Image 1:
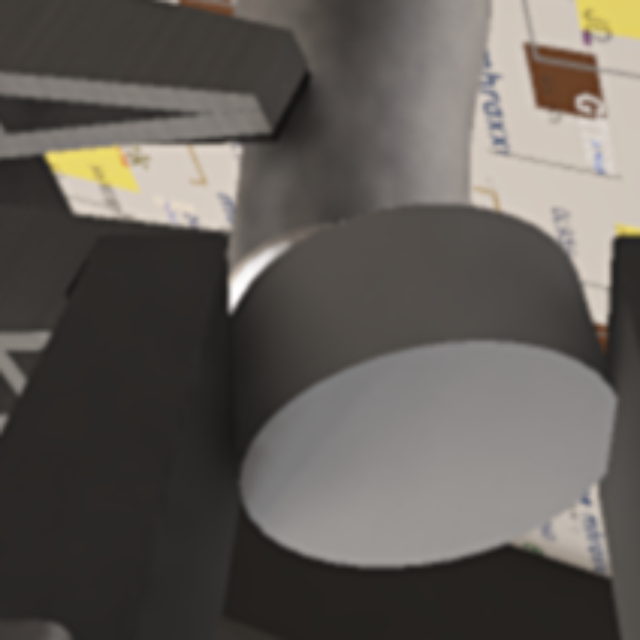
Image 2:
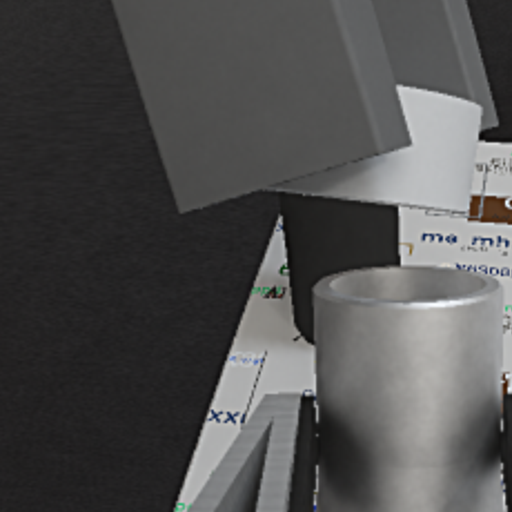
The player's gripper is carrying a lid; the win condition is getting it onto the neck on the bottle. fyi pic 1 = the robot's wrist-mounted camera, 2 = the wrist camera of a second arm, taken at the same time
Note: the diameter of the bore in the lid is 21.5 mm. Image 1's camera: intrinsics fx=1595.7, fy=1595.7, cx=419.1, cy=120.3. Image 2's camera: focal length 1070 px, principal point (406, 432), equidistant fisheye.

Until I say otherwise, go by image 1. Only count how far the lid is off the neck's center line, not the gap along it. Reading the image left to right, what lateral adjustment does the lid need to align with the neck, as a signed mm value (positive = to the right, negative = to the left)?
-4.3 mm
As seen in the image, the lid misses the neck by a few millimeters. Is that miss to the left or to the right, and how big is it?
To the right, 4.3 mm
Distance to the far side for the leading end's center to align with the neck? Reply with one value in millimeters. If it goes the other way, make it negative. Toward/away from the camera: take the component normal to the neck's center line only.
8.3
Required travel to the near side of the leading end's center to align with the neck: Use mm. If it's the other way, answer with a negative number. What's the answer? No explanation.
-8.3
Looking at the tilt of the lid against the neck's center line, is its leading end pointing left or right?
Left
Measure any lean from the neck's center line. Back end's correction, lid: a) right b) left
b
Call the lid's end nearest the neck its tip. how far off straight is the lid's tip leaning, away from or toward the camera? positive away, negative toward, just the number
-4.8°
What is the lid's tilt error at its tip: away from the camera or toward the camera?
The tip is off by 4.8° toward the camera.
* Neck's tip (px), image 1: (348, 319)
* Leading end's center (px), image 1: (405, 323)
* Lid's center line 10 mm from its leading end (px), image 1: (429, 438)
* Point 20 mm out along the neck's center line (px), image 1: (338, 529)
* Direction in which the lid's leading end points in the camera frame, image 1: [-0.17, -0.69, 0.70]
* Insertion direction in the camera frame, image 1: [0.00, -0.64, 0.77]
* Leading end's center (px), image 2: (351, 199)
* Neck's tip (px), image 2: (408, 282)
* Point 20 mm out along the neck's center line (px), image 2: (406, 93)
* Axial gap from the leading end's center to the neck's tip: 8.1 mm
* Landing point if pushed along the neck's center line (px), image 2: (352, 270)
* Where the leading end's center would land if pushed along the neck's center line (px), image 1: (406, 245)
